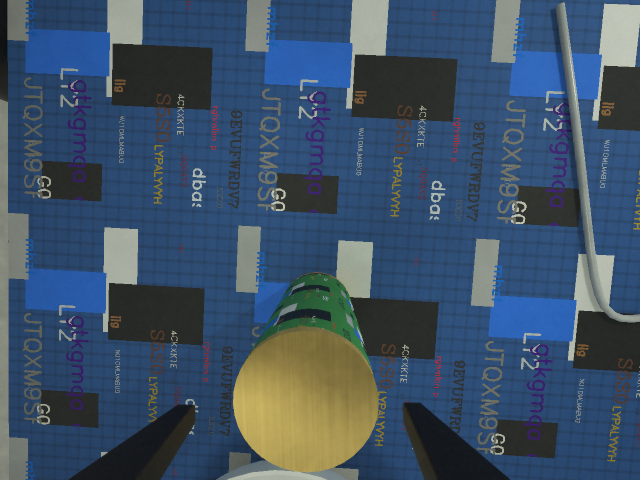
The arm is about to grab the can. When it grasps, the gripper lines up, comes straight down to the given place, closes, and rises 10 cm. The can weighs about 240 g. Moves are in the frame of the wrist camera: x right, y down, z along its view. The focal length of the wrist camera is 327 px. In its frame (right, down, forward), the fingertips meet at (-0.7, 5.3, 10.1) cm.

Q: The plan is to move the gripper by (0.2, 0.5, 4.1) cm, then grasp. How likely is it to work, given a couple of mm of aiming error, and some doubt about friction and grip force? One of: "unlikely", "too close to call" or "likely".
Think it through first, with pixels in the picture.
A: Open fingertips: (235, 375) and (383, 373)
Their height above the table: 11.1 cm
Way in: clear.
The fingers overlap it by 2.3 cm from their tips.
Width at the pads: 5.2 cm
Once gripped, the pads press on it head-on.
Weight: about 240 g
Center of mass: (313, 337), 0.1 cm horizontally from the middle of where it's gripped
The pads can hold that.
Answer: likely
